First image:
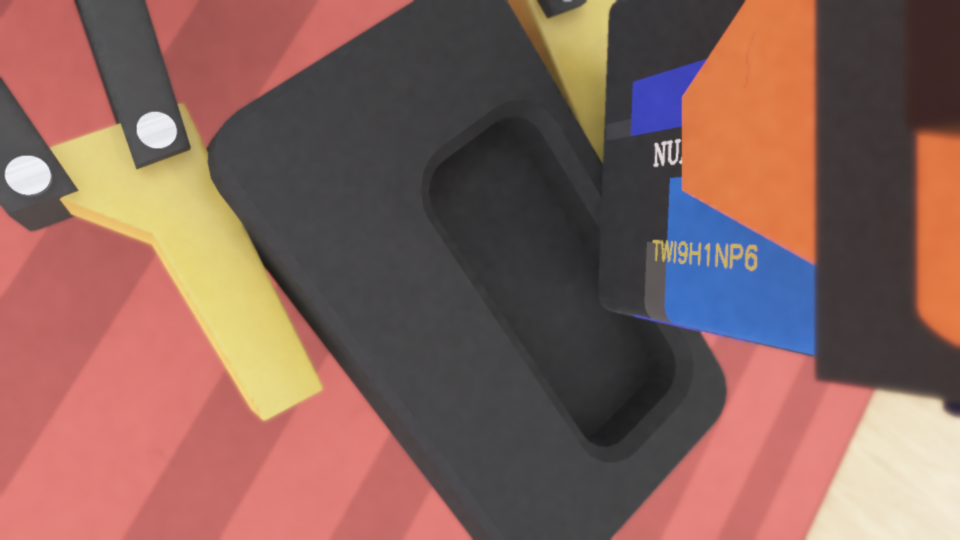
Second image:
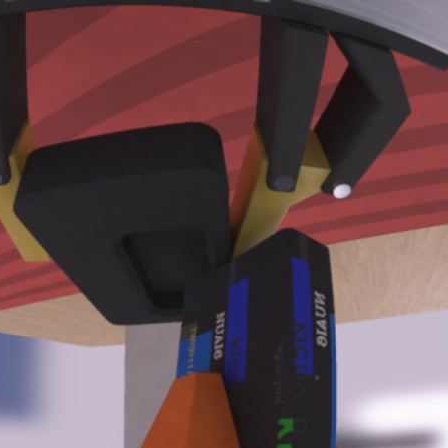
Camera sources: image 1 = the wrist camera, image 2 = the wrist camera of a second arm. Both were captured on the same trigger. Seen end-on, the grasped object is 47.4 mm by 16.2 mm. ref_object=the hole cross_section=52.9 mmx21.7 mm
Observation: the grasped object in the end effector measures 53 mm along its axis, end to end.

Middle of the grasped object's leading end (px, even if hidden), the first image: [647, 158]
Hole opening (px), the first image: [570, 287]
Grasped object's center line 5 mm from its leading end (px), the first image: [665, 156]
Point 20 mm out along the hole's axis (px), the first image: [657, 290]
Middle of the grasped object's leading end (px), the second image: [248, 271]
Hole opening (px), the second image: [174, 282]
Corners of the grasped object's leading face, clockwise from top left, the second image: [183, 290], [287, 225], [330, 248], [222, 302]
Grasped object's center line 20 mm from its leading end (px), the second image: [247, 341]
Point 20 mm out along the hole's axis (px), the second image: [175, 345]
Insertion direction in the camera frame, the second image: [-0.02, -0.92, 0.40]
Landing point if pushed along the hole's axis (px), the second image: [247, 263]
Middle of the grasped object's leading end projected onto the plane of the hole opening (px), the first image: [636, 161]
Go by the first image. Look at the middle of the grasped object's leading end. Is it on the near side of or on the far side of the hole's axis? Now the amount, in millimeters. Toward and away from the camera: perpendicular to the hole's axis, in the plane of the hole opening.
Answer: 14.5 mm to the far side
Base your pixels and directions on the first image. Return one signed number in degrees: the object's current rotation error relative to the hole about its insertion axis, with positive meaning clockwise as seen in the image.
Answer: 37
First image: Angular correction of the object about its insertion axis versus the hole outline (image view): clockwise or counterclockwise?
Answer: counterclockwise
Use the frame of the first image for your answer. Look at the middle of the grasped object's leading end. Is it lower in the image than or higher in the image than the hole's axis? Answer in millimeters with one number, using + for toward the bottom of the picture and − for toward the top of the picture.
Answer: -18.4
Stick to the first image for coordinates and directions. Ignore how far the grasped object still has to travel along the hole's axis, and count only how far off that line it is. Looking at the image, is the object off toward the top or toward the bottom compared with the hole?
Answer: It's off toward the top of the image.
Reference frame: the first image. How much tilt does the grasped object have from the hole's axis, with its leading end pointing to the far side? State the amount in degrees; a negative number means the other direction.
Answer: 6
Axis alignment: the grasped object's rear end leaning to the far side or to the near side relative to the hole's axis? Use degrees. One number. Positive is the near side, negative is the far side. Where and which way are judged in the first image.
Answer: 6
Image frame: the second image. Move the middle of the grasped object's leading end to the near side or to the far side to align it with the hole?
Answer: Far side
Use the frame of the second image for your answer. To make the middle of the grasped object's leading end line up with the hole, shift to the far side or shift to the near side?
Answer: Far side
